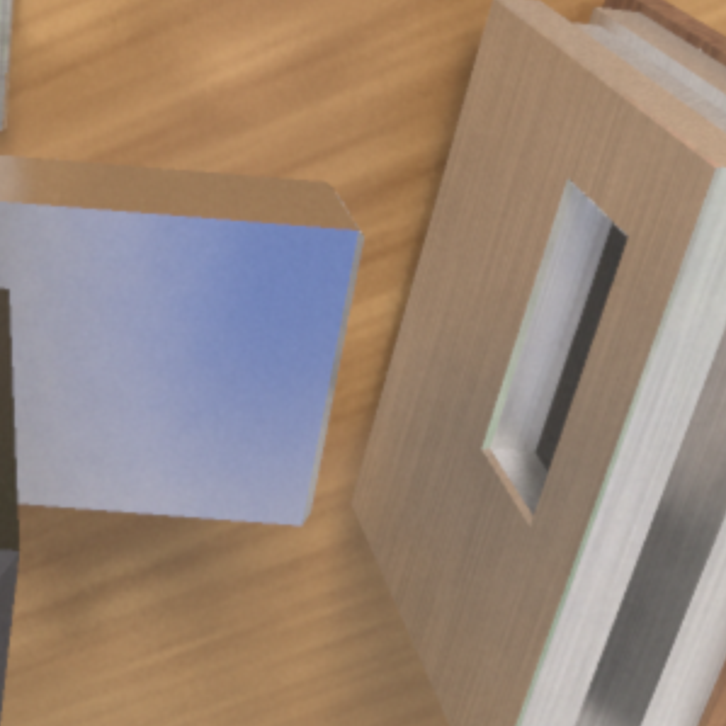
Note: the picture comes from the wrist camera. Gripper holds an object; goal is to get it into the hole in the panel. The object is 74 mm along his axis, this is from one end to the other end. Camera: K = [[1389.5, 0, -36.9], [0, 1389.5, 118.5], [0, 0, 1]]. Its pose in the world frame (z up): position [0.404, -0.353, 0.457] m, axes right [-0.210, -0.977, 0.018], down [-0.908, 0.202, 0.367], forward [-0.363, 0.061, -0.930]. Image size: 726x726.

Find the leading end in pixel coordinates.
(324, 354)
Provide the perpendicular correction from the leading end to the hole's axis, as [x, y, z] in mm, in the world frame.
[0.0, 0.0, -6.9]
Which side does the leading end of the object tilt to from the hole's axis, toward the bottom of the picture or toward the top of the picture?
up
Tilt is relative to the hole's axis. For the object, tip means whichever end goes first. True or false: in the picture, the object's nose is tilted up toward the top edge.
True
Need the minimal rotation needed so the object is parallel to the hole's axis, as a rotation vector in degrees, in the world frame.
[2, -1, -3]
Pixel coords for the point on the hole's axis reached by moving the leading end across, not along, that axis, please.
(310, 326)
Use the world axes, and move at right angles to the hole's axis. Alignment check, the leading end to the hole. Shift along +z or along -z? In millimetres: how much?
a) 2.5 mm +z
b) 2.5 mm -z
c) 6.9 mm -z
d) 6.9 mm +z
c
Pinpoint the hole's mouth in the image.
(549, 351)
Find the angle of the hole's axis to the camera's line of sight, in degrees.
63 degrees
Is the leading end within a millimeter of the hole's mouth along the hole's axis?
no
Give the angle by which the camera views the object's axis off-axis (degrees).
74 degrees
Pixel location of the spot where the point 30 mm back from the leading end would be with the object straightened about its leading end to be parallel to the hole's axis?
(90, 329)
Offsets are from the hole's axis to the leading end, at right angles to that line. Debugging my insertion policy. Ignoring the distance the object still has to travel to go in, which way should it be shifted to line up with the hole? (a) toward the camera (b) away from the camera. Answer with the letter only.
b
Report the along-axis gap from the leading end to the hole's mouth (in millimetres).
32.4 mm
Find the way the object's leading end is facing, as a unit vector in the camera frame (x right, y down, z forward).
[1.00, 0.08, 0.01]
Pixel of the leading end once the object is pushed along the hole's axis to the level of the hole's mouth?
(571, 380)
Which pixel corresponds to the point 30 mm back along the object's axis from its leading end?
(88, 335)
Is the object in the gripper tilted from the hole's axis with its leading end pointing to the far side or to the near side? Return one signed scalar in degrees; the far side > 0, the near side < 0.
-3
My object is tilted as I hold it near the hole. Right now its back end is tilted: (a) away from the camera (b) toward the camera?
a
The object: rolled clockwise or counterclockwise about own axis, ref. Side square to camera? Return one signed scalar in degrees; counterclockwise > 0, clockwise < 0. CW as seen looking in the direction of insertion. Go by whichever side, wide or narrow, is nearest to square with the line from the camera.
-28
